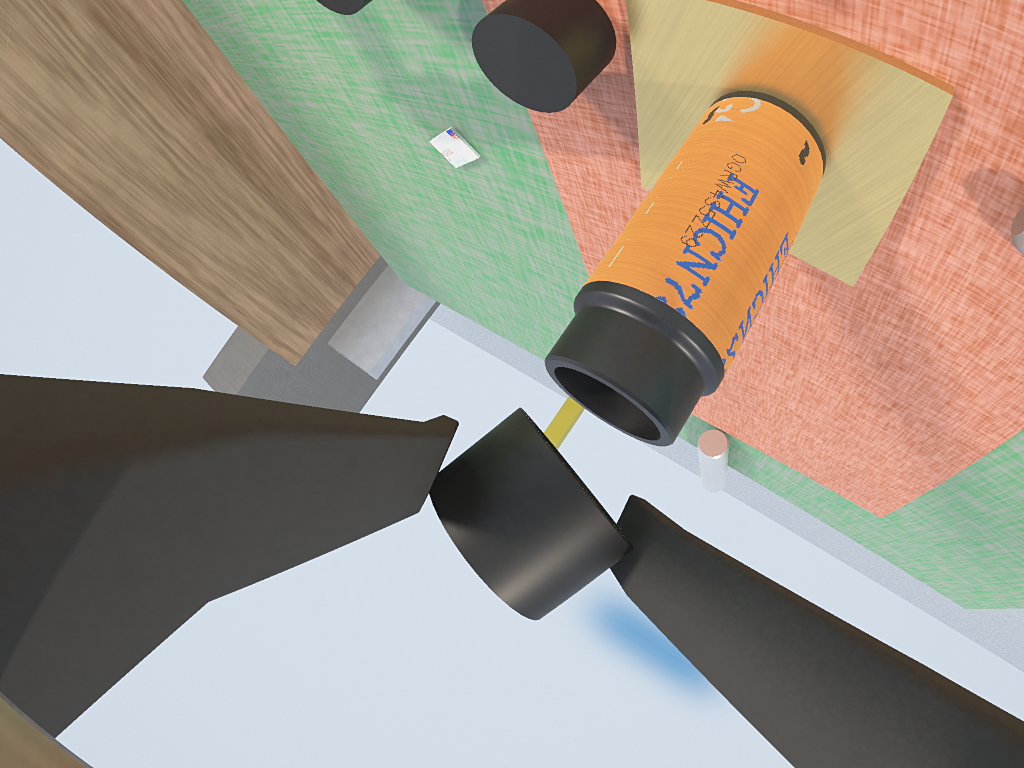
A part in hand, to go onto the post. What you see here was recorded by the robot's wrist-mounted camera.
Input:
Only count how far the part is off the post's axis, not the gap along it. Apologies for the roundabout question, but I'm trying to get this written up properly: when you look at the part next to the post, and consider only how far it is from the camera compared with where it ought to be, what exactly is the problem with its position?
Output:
It's too close to the camera
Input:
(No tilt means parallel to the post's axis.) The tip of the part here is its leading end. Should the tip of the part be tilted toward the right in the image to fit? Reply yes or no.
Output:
no
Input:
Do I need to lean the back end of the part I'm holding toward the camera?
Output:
Yes.
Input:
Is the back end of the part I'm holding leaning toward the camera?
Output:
No.
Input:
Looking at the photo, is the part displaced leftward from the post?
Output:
No
